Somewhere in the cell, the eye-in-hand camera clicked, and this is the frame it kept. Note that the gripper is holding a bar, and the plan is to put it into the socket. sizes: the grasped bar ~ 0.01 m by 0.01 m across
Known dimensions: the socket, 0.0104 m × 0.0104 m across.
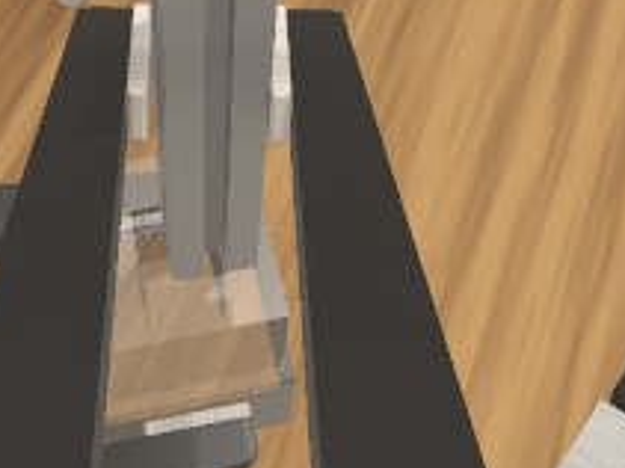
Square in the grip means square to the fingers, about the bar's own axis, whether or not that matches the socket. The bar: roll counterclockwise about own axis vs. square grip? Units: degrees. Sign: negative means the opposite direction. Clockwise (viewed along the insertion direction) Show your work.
Across its tip, its midline runs from (166, 239) to (248, 226)
Square in the fingers, that would run from (165, 232) to (249, 233)
So it's rolled about 10° counterclockwise
So: 10

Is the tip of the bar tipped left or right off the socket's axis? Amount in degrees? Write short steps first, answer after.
Tip at (207, 232)
50 mm back along its center line: (209, 42)
If it were straight, that would be at (208, 42)
The difference has a component of 0.3 px right
At about 10.53 px/mm, that's 0.3 / 10.53 = 0.0 mm
Its rear end leans asin(0.0 / 50) = 0° that way
So: 0°

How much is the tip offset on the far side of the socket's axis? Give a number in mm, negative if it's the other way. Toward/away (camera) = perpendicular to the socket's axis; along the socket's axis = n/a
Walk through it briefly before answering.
Tip at (207, 232), socket at (177, 242)
Gap along the axis ≈ 14.6 mm
Pushed straight in, it lands at (207, 274)
Its miss has a component of 32.8 px towards the camera
Scale that way ≈ 7.83 px/mm
Offset = 32.8 / 7.83 = 4.2 mm
So: -4.2

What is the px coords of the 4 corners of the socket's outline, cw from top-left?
(130, 211), (208, 195), (225, 273), (145, 290)
